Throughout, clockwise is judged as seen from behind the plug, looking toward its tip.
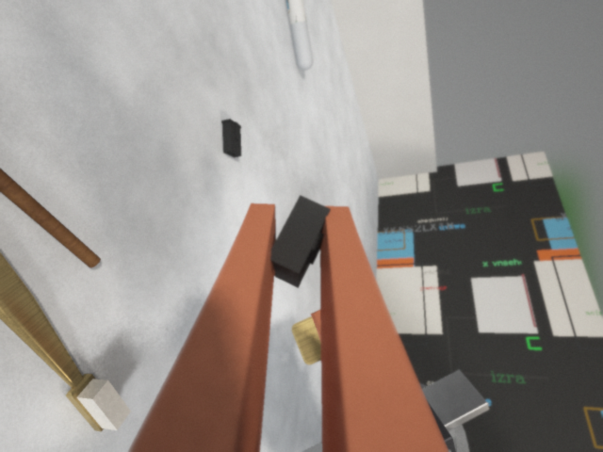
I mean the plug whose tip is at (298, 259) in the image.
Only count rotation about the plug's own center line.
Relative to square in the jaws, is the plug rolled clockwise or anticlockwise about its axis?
Clockwise
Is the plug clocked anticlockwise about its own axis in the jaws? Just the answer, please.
No
